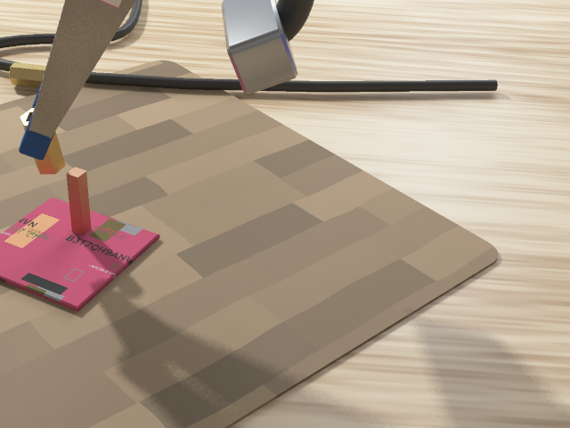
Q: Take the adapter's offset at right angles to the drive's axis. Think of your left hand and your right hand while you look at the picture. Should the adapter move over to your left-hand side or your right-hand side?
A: It should move over to the right-hand side.
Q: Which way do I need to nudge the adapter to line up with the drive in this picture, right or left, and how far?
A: Right, 10.2 mm
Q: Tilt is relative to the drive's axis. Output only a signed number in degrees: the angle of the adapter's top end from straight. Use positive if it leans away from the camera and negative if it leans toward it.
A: -8
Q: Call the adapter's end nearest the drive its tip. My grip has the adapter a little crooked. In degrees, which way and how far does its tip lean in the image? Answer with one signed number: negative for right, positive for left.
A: -9°
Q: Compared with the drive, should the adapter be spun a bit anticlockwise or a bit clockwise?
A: clockwise
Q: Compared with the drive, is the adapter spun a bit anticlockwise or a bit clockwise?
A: anticlockwise
